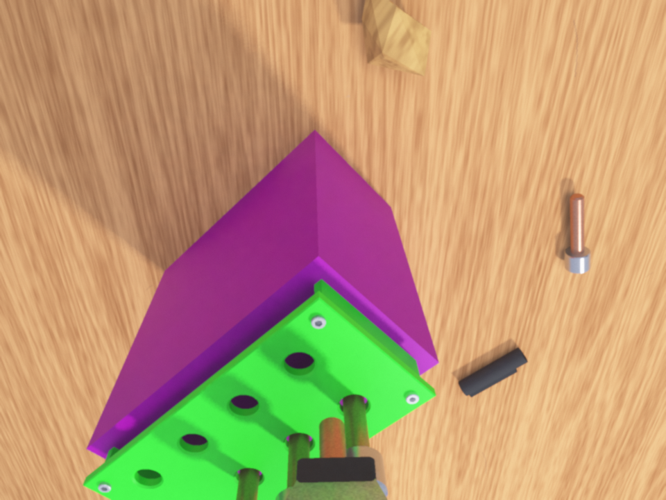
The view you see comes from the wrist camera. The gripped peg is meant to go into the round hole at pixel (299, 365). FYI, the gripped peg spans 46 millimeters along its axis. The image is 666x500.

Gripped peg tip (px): (331, 423)
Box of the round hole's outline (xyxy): [283, 353, 315, 377]
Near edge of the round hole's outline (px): (298, 353)
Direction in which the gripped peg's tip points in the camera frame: [-0.04, -0.51, 0.86]
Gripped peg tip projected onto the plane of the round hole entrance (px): (329, 380)
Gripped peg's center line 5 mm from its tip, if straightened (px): (332, 438)
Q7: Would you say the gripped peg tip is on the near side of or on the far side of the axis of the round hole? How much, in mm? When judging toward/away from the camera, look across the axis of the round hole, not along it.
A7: Far side, 6.4 mm
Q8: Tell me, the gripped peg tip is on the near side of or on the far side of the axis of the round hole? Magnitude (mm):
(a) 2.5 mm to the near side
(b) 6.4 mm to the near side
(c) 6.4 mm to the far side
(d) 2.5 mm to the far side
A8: c
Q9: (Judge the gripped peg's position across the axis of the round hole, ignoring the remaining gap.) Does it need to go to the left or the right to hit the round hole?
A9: left
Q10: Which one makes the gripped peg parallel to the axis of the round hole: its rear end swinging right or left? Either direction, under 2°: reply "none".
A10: none
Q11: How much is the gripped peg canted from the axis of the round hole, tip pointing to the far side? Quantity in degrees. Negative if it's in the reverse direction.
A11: 0
